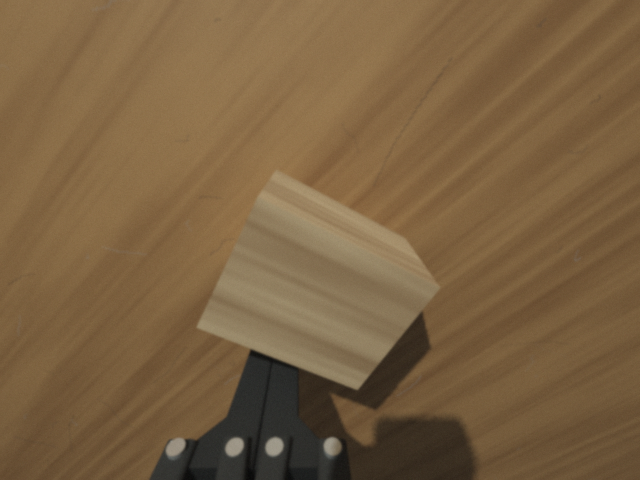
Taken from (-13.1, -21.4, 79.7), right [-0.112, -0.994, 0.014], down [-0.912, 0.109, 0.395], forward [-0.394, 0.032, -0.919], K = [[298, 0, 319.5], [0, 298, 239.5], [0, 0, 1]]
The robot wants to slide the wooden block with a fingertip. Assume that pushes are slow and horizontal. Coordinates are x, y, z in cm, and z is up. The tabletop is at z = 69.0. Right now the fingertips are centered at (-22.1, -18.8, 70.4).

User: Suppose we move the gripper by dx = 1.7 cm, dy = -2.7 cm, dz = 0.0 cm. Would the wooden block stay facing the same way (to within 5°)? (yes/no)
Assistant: no

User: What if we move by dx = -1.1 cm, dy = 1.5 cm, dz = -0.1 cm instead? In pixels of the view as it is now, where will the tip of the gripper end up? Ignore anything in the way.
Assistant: (246, 379)

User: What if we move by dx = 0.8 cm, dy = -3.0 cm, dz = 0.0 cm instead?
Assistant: (348, 337)

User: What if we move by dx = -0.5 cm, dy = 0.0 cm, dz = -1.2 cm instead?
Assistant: (281, 347)

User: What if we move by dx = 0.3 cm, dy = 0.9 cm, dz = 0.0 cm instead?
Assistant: (253, 355)
